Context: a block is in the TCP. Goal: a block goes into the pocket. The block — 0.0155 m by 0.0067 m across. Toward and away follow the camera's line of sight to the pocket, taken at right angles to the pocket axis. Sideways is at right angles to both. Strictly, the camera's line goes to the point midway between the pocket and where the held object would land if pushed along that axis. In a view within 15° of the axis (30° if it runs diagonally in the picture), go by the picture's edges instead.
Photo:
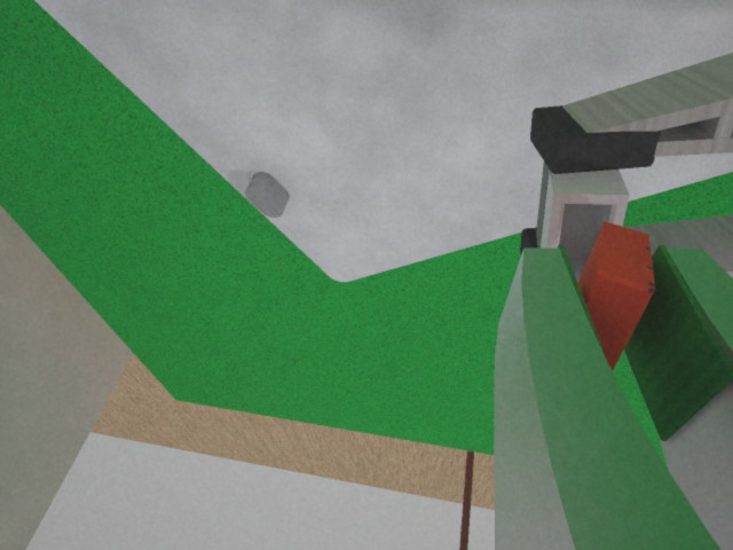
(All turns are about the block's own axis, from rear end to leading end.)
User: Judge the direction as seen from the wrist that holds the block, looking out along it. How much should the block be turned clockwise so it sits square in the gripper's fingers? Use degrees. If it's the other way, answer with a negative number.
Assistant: -11
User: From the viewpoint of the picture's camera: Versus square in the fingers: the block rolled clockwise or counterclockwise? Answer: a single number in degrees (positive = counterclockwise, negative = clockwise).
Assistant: -11
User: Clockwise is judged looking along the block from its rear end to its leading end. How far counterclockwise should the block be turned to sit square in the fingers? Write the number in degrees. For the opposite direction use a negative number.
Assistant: 11
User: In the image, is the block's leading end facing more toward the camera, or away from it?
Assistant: Away
